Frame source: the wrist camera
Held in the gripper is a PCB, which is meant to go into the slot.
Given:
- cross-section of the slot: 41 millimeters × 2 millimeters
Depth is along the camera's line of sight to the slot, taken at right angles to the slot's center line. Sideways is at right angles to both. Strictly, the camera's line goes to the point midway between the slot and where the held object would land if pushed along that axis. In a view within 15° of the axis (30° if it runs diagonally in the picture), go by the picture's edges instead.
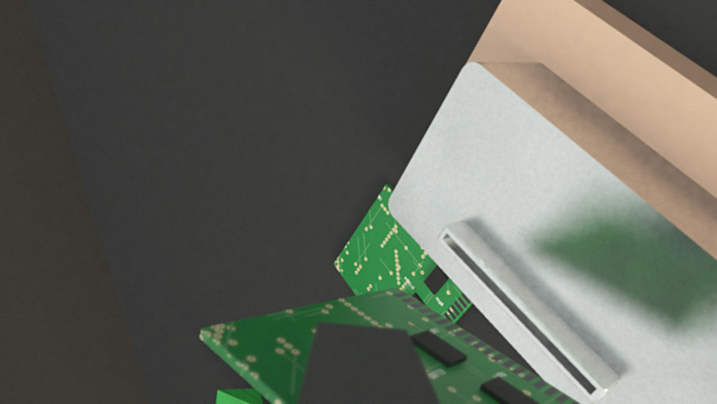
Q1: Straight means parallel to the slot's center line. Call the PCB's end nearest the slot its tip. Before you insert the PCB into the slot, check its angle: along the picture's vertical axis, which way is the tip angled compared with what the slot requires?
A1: Down
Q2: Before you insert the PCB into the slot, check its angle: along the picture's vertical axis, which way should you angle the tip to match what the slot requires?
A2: Up
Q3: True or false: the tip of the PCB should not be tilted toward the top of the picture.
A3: False
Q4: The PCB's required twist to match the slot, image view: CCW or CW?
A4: CW
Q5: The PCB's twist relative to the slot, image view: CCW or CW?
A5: CCW
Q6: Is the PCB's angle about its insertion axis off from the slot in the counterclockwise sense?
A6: Yes.
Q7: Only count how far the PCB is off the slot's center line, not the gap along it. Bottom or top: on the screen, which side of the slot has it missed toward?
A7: bottom
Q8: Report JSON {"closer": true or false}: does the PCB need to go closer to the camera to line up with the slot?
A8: {"closer": false}
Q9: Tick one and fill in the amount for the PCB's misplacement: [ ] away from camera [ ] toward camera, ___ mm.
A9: Toward camera, 1.7 mm
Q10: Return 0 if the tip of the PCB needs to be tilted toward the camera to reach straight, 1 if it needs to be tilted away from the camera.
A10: 0
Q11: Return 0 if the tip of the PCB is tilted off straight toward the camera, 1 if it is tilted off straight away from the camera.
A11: 1
